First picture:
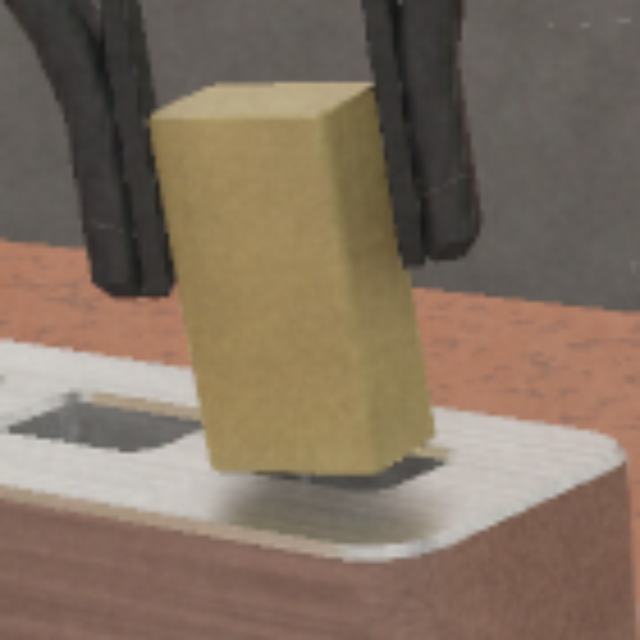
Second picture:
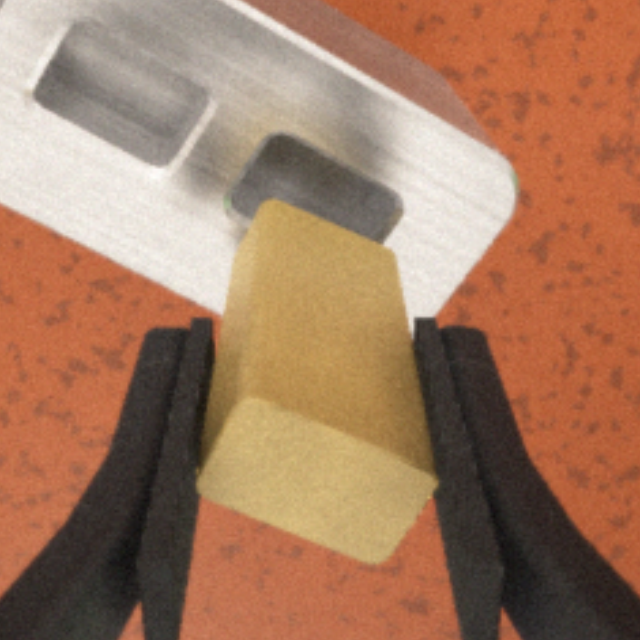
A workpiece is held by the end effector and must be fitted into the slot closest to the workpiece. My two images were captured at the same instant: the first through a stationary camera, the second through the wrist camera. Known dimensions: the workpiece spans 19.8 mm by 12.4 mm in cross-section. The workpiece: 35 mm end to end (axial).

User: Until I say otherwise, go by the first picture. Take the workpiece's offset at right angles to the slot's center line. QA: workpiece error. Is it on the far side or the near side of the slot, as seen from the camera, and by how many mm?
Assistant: Near side, 6.5 mm
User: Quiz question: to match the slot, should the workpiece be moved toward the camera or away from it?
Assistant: Away from it
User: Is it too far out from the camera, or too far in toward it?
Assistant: Too far in toward the camera, 6.5 mm.
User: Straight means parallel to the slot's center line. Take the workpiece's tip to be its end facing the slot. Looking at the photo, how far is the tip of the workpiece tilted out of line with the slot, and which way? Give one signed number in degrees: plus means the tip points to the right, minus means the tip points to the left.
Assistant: 5°
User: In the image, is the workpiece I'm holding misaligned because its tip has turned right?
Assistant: Yes
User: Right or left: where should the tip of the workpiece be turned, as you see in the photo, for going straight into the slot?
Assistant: left
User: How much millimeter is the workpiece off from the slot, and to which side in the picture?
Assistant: 1.1 mm to the left
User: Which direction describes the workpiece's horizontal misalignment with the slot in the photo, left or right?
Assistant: Left
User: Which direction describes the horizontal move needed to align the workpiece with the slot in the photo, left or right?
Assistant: Right
